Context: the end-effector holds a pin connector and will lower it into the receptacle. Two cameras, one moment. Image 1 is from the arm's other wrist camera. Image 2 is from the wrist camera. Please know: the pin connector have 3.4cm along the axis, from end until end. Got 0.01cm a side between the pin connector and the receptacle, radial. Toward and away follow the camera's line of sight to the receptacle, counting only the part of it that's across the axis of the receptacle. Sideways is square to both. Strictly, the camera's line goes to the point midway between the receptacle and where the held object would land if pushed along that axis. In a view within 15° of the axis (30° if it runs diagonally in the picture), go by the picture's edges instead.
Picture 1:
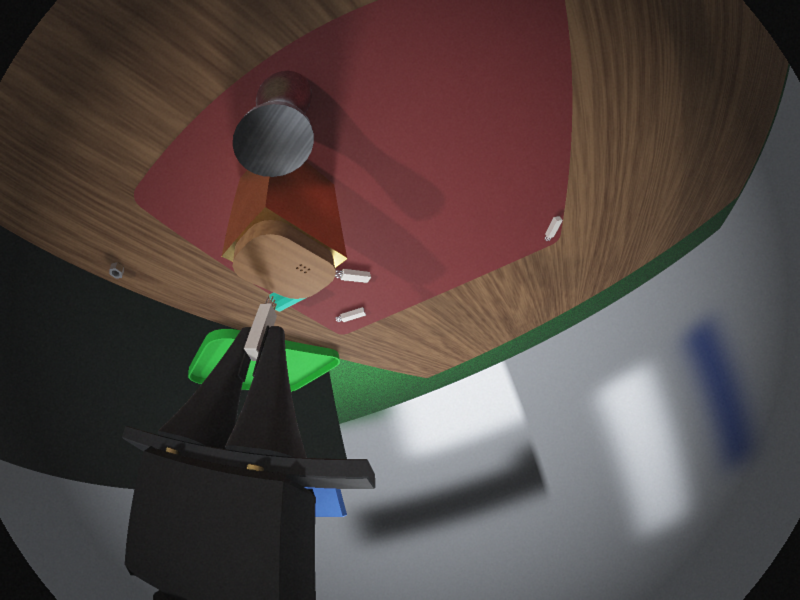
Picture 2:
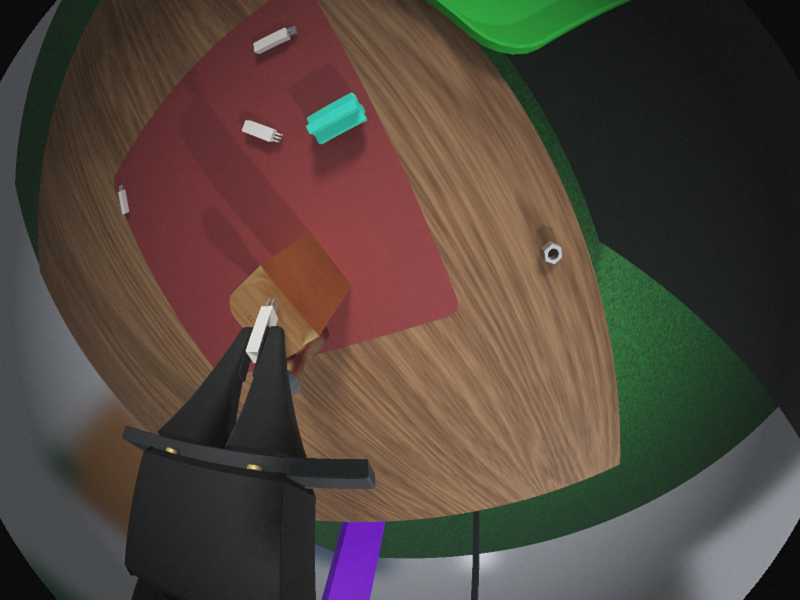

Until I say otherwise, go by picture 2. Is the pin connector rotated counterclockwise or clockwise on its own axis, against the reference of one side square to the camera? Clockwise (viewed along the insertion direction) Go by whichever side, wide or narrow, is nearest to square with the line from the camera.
counterclockwise
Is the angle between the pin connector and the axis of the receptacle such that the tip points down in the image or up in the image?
up
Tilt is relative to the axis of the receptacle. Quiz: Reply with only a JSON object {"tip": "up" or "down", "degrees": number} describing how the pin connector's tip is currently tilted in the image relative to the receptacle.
{"tip": "up", "degrees": 19}
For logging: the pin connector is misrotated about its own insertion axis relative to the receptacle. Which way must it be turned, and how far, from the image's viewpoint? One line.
counterclockwise 35 degrees
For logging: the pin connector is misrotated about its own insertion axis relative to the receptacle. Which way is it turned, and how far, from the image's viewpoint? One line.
clockwise 35 degrees
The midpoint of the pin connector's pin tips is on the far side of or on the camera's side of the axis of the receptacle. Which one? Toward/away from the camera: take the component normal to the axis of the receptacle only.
camera's side
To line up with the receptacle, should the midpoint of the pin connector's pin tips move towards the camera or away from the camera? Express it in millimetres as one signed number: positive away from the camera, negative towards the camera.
25.3
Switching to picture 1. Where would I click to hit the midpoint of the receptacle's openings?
[303, 268]
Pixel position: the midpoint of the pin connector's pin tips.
[272, 300]
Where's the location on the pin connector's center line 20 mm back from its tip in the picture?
[261, 330]
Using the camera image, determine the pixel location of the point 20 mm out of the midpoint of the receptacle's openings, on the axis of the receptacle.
[306, 305]
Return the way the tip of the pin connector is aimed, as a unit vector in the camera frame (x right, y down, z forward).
[-0.06, -0.69, 0.72]
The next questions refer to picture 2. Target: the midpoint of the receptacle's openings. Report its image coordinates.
[251, 320]
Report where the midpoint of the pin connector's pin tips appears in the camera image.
[273, 302]
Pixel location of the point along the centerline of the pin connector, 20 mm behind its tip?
[262, 333]
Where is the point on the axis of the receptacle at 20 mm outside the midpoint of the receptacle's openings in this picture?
[232, 340]
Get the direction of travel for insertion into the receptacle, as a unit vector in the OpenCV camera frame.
[0.13, -0.47, 0.87]
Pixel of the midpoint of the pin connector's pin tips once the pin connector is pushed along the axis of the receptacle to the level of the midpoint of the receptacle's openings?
[276, 299]
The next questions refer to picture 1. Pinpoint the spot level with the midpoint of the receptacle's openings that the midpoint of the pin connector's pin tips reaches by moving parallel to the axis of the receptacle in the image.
[272, 295]
